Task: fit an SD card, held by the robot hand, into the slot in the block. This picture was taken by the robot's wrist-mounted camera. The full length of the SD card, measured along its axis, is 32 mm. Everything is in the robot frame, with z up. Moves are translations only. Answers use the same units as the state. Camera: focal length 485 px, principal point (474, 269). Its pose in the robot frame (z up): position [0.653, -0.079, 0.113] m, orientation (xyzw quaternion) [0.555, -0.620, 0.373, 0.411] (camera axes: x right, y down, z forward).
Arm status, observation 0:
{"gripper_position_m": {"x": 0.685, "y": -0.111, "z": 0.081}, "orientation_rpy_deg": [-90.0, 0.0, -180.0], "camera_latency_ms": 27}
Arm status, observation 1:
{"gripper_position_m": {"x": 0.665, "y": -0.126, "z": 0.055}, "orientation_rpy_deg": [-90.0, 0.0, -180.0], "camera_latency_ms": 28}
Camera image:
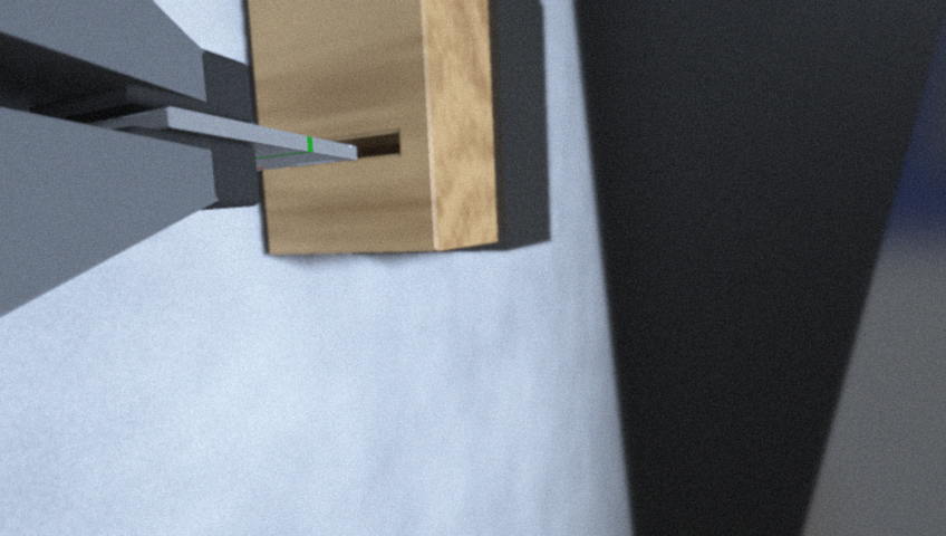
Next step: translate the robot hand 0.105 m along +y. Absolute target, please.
{"x": 0.665, "y": -0.021, "z": 0.055}
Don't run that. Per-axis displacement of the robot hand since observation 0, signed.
{"x": -0.020, "y": -0.015, "z": -0.026}
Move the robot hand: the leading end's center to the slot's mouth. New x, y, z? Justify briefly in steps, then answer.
Now at {"x": 0.665, "y": -0.126, "z": 0.055}
Move by {"x": 0.003, "y": -0.011, "z": 0.000}
x: 0.665 + 0.003 = 0.668
y: -0.126 - 0.011 = -0.137
z: 0.055 + 0.000 = 0.055
=> {"x": 0.668, "y": -0.137, "z": 0.055}
